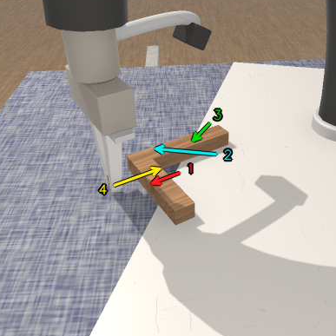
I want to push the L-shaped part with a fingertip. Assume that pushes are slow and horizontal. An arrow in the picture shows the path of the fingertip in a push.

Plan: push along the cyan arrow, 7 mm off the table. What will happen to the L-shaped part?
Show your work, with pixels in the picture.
The push goes from [215, 154] to [155, 148].
In the picture, it goes mostly left.
The center of mass is at [173, 164].
The push's line passes above the center of mass.
Pushing left, above the center of mass, turns it counterclockwise.
Answer: It slides, and turns counterclockwise by about 40° (seen from above).
